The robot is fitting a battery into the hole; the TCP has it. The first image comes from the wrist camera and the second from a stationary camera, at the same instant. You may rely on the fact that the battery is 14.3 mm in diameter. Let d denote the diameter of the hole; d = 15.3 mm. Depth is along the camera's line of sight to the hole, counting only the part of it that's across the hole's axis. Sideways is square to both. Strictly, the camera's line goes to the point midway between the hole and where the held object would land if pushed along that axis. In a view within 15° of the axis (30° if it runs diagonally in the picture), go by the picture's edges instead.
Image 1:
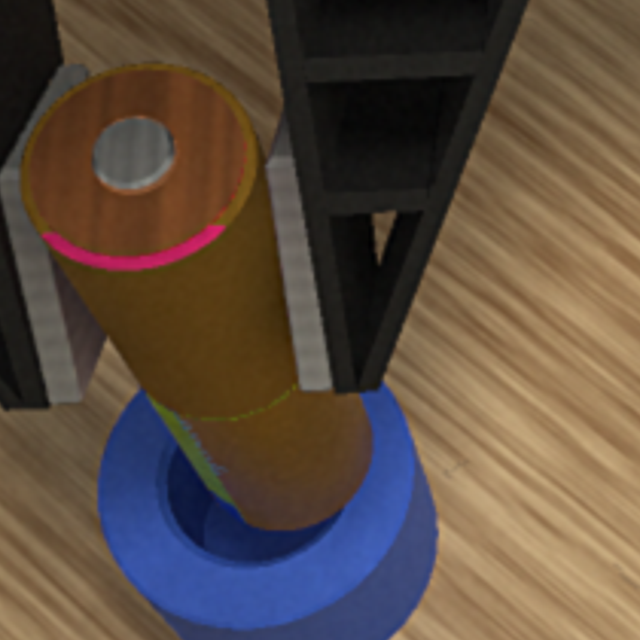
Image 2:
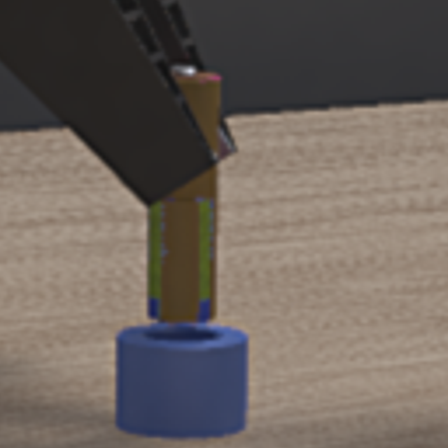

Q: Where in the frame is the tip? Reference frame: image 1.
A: (288,450)

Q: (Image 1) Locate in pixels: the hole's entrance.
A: (255,473)

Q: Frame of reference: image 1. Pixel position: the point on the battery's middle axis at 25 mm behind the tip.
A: (225,329)

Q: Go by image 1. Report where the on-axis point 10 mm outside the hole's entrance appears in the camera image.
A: (230,430)

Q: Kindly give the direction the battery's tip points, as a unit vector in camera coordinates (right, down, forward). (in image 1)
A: [-0.01, 0.42, 0.91]

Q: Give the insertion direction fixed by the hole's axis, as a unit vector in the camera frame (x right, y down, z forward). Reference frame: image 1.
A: [-0.01, 0.42, 0.91]

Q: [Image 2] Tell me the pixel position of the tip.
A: (181,318)

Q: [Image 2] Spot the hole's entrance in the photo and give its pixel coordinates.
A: (182,334)

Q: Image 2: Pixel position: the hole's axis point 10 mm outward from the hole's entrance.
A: (183,285)

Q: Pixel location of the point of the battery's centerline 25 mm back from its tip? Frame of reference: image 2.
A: (182,197)

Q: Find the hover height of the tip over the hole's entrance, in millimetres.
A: 2.6

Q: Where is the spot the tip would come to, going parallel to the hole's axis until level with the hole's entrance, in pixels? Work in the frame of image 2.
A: (181,331)

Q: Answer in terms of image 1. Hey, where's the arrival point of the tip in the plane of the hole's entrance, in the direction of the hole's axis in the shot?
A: (294,461)
